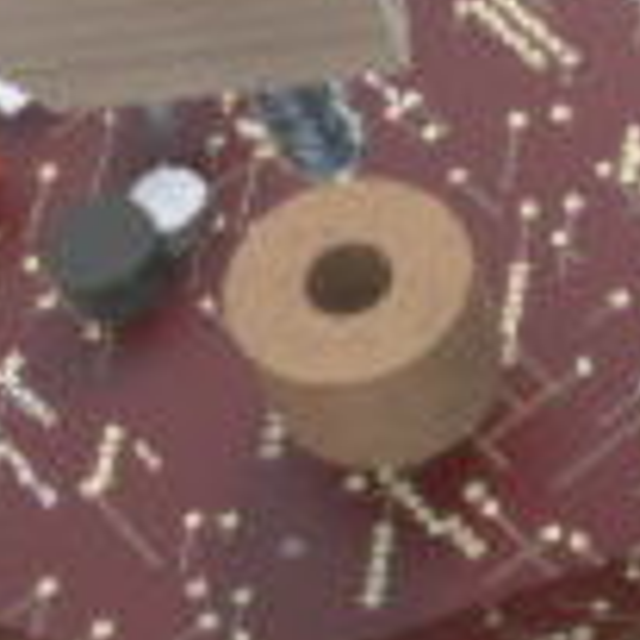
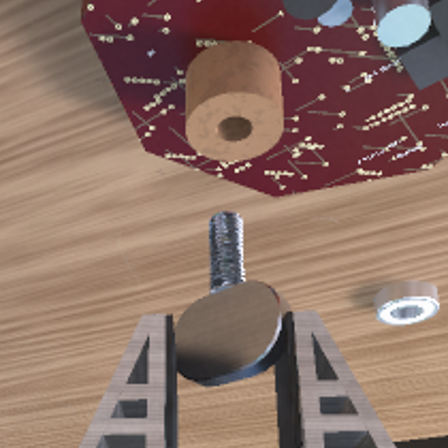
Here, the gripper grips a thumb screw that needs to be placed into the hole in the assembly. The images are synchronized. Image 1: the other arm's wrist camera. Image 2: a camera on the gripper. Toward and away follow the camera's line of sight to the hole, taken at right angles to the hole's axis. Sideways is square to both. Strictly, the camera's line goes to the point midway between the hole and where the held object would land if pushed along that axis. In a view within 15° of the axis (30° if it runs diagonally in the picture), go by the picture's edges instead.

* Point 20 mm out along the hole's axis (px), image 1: (246, 64)

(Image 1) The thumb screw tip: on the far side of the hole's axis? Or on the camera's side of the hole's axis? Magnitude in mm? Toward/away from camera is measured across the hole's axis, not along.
Camera's side, 3 mm

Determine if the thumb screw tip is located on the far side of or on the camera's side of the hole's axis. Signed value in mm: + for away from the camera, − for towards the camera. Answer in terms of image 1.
-3
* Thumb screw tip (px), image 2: (225, 220)
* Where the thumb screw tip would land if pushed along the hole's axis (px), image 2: (222, 141)
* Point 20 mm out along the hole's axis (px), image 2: (239, 242)

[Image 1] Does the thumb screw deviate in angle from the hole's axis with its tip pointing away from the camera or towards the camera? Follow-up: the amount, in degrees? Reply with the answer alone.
0°
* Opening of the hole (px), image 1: (348, 278)
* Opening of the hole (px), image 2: (234, 129)
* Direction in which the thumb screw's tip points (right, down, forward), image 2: [0.01, -0.93, 0.36]
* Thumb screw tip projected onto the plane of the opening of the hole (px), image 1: (390, 297)
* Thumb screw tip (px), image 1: (322, 148)
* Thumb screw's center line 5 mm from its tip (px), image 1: (296, 91)
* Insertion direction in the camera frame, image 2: [0.00, -0.93, 0.36]
